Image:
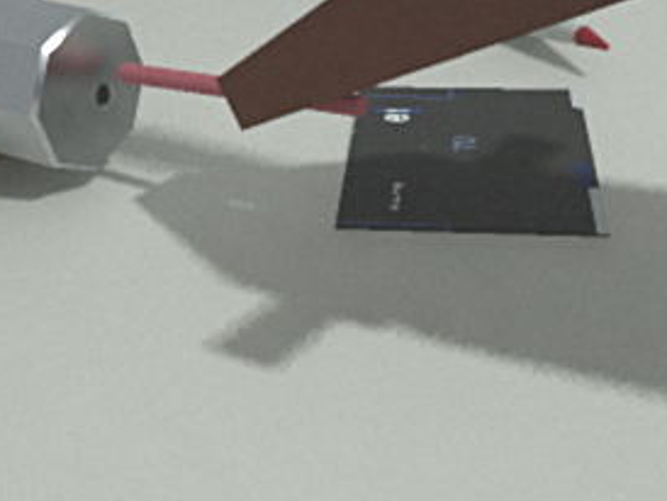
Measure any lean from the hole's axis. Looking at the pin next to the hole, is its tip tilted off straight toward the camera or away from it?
Its tip is tilted off away from the camera.
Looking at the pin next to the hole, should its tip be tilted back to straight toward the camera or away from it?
Its tip should be tilted back toward the camera.
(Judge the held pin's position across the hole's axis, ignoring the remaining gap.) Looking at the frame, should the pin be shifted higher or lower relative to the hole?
Lower
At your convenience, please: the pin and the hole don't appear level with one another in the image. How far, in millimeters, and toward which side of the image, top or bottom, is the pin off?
Toward the top, 5.5 mm
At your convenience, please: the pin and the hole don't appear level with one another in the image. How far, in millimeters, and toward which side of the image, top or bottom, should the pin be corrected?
Toward the bottom, 5.5 mm
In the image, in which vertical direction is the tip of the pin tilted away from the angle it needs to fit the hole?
Down
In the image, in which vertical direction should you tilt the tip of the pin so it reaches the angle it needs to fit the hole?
Up
